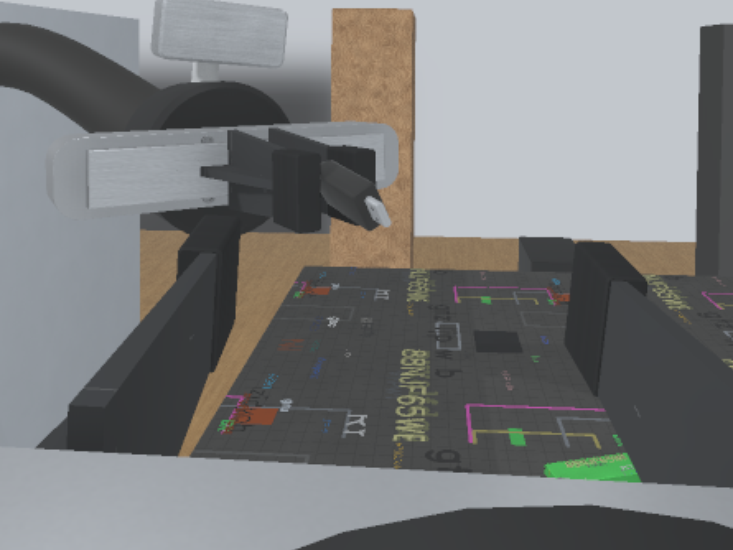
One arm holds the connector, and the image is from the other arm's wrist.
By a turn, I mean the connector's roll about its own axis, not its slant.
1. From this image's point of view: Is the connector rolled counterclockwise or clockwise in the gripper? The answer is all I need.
counterclockwise

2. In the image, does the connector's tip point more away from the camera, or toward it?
toward

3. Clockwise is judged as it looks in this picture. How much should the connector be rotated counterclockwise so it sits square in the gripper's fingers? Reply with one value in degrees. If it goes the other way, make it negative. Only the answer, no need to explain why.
-28.6
